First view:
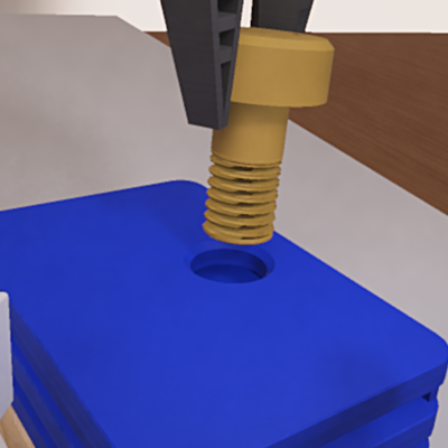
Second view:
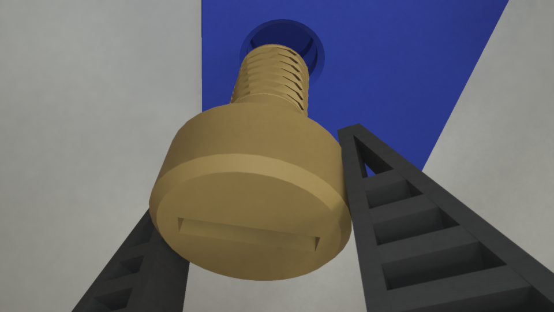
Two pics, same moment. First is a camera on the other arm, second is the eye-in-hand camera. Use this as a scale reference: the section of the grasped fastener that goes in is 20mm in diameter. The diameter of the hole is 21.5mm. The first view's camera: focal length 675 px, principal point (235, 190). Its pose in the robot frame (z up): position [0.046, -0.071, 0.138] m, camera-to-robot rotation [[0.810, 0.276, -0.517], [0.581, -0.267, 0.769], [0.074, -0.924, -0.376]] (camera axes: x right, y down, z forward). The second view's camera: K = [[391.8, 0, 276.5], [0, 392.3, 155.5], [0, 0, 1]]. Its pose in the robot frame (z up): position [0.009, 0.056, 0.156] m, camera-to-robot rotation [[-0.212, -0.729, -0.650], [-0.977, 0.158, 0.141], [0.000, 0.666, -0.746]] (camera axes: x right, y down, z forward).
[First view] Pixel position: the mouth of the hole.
(229, 260)

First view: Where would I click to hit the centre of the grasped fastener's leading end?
(237, 232)

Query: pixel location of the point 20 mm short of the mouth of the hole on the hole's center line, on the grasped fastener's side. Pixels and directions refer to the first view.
(234, 193)

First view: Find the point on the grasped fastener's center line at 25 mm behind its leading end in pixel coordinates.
(247, 144)

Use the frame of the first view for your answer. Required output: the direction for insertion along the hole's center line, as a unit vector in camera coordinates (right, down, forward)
[-0.07, 0.92, 0.38]

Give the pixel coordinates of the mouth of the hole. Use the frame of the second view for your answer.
(282, 60)

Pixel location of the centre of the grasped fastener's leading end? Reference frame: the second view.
(274, 74)

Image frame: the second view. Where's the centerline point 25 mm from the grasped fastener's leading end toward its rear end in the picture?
(265, 131)

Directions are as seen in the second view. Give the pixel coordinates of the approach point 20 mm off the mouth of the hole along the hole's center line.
(282, 98)

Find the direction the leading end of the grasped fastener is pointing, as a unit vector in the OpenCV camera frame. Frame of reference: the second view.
[0.08, -0.70, 0.71]

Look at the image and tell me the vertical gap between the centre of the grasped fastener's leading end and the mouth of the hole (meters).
0.0079

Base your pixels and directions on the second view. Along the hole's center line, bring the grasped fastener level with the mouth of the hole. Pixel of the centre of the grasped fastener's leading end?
(274, 60)

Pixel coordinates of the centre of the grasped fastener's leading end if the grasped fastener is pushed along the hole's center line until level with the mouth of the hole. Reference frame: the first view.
(235, 258)

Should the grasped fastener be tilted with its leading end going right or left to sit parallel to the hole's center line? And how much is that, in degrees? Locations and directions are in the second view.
5° left

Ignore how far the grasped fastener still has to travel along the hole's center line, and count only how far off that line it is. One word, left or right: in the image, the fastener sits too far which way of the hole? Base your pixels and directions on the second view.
left

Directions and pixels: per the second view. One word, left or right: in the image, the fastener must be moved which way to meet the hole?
right

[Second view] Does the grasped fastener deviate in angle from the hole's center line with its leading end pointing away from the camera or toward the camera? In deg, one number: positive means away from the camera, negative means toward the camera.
-3
